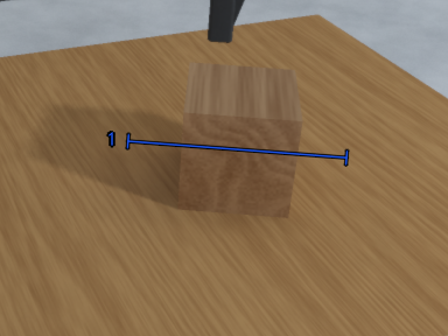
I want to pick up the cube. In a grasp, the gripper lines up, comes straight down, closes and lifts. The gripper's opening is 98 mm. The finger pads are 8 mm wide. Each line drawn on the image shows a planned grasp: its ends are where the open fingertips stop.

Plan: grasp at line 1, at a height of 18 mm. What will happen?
It's held firmly, and lifts cleanly.
